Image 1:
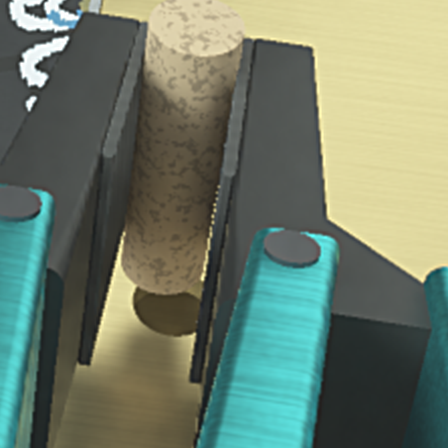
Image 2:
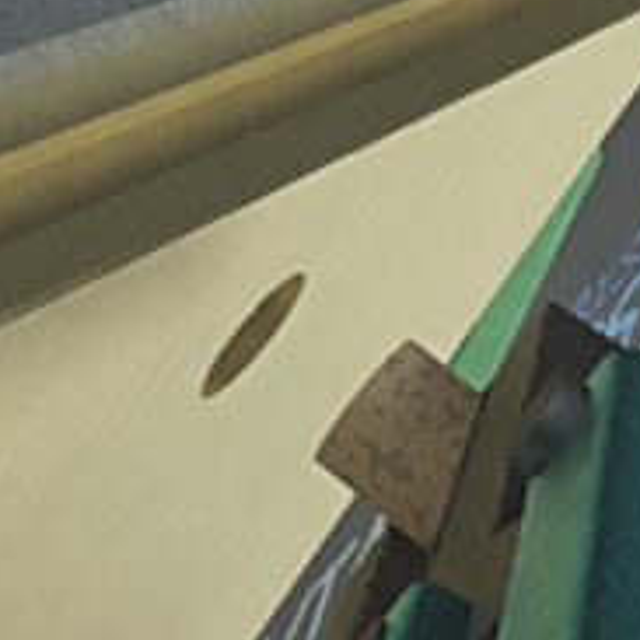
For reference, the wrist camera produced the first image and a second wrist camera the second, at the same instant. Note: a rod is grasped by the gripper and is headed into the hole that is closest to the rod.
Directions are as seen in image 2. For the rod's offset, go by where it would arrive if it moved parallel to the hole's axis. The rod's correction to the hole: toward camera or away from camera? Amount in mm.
Away from camera, 1.9 mm.

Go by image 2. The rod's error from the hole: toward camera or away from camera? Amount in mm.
Toward camera, 1.9 mm.

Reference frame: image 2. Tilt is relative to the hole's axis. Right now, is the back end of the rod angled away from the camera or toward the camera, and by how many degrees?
Away from the camera, 2 degrees

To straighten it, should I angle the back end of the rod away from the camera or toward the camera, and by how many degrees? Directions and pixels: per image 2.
Toward the camera, 2 degrees

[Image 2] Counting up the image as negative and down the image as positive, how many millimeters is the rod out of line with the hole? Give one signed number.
-1.2 mm
